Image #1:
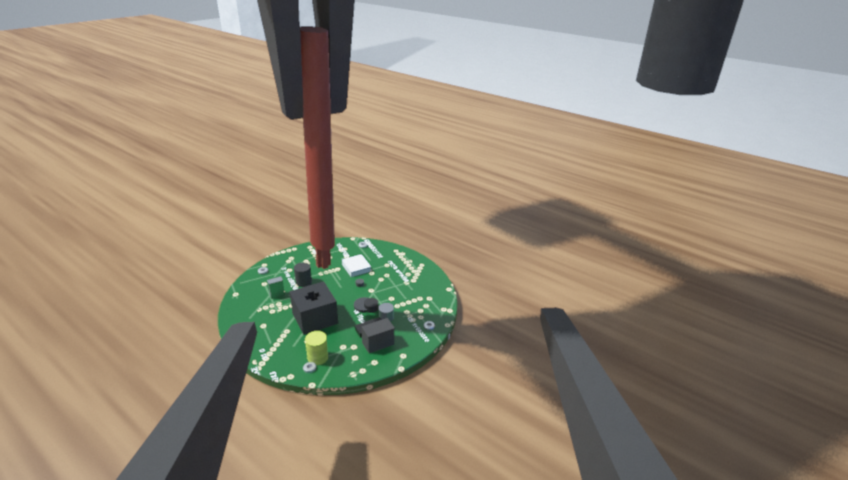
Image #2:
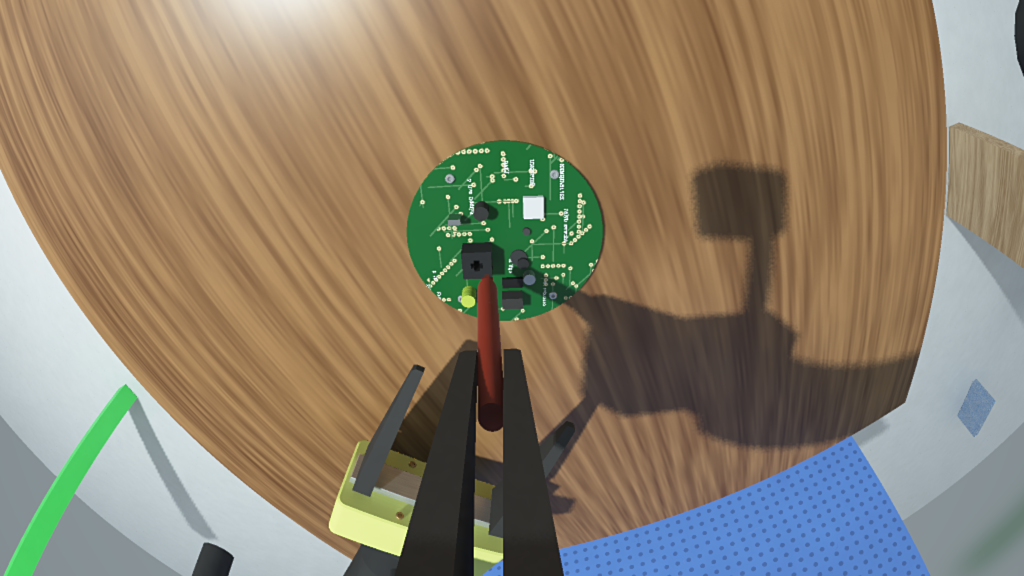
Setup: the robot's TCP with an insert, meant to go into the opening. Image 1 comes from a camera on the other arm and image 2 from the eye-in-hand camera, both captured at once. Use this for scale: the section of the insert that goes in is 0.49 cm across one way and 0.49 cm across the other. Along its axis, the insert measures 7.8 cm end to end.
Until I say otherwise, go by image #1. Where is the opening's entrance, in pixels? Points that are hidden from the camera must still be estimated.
(312,296)
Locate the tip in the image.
(323,265)
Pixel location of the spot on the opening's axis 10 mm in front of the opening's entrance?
(310,273)
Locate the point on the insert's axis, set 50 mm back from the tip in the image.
(317,127)
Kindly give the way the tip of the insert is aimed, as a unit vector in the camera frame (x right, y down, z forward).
[-0.06, 0.86, 0.50]
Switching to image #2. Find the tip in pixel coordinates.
(487,279)
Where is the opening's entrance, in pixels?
(476,266)
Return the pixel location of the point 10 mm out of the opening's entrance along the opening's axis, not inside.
(475,277)
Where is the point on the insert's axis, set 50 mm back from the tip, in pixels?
(489,354)
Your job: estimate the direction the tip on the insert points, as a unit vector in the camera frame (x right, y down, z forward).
[-0.06, -0.50, 0.86]
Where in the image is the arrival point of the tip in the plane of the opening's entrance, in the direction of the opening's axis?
(487,265)
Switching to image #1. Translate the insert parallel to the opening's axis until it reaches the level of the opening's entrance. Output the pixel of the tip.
(326,292)
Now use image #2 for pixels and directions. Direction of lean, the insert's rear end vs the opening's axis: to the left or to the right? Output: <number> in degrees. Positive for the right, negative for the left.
2
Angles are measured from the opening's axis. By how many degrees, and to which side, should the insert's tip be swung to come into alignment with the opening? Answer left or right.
2 degrees, right
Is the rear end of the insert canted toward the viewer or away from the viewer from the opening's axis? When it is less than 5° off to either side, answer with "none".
none
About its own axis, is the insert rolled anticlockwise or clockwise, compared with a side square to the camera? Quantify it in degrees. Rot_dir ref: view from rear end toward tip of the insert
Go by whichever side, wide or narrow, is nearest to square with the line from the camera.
Anticlockwise, 3°
